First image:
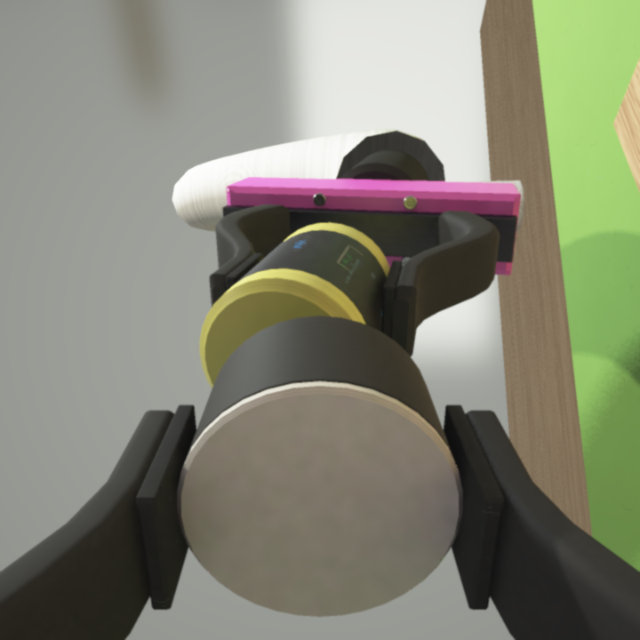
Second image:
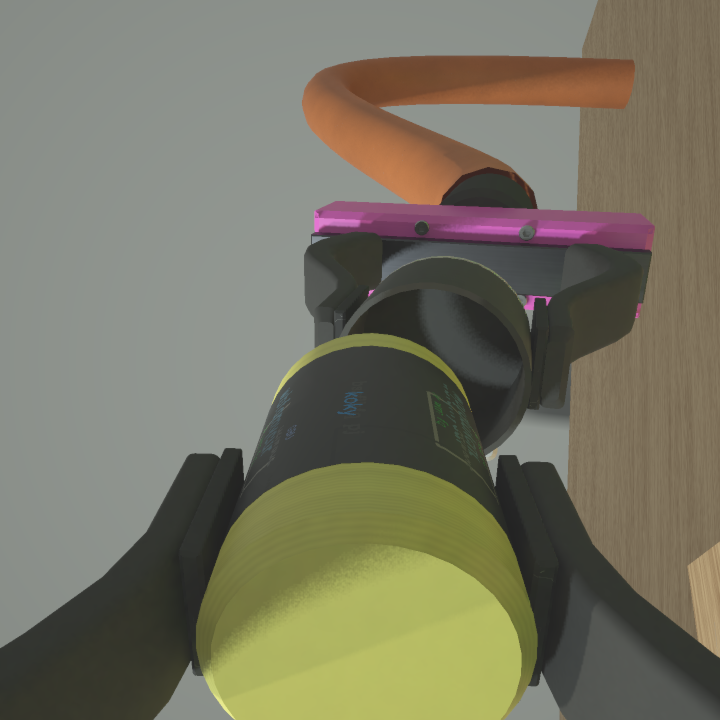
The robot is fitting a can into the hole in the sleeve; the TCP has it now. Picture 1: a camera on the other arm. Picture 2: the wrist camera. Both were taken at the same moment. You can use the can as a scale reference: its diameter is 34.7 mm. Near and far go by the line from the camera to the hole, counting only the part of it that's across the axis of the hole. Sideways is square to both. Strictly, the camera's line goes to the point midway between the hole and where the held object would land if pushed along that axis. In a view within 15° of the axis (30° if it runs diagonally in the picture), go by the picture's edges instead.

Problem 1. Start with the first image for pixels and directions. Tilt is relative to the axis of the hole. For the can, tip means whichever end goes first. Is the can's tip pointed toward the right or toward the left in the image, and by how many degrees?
Toward the left, 12°
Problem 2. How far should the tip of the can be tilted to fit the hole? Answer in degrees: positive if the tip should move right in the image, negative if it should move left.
+12°
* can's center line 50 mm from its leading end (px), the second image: (365, 651)
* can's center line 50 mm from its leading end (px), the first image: (329, 285)
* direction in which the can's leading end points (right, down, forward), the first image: [-0.22, 0.37, -0.90]
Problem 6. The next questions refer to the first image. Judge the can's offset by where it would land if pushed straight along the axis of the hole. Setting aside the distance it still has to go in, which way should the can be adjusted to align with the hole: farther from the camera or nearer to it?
Farther
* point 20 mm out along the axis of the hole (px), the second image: (411, 426)
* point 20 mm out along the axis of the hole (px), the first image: (320, 366)
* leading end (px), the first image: (278, 365)
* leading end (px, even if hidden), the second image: (370, 422)
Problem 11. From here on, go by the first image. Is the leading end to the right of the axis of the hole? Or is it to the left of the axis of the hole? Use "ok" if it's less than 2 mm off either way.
left
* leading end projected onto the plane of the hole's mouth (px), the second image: (387, 389)
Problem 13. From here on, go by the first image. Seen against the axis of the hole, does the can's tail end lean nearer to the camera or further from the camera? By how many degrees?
nearer, 2 deg
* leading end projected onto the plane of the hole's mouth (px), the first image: (272, 403)
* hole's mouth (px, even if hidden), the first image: (320, 418)
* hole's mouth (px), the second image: (428, 379)
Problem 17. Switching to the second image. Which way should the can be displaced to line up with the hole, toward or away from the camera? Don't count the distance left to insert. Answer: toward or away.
toward
